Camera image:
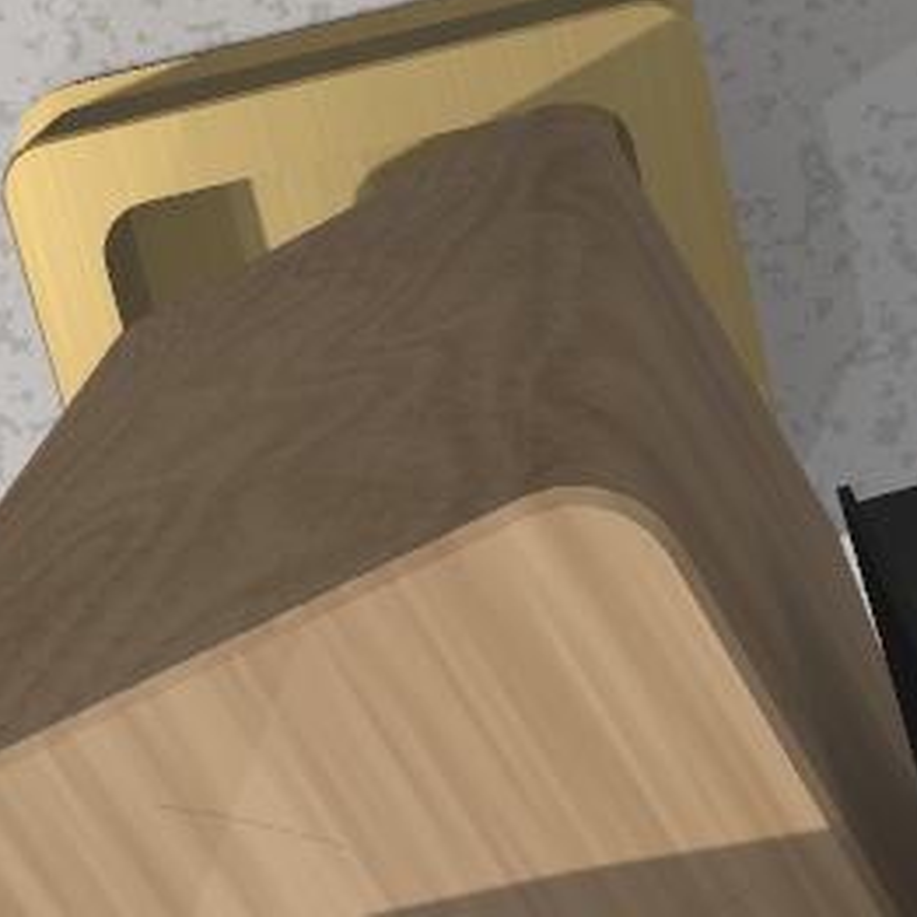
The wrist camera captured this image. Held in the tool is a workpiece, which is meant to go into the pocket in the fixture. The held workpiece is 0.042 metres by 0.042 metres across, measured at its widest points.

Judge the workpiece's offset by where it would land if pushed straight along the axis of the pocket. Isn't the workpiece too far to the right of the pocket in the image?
Yes

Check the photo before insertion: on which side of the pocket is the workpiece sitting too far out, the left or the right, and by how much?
The right, 3.9 mm

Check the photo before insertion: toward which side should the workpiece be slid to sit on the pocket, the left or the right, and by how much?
The left, 3.9 mm

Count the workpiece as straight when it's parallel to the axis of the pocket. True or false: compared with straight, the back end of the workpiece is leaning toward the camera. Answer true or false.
false

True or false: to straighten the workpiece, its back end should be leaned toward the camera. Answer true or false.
true

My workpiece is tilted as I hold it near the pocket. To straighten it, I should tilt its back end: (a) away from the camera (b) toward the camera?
b

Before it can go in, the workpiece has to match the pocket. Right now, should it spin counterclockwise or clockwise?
clockwise

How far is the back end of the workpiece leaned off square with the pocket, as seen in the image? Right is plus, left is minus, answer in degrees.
-5°

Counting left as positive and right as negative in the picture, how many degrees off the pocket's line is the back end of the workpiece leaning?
5°
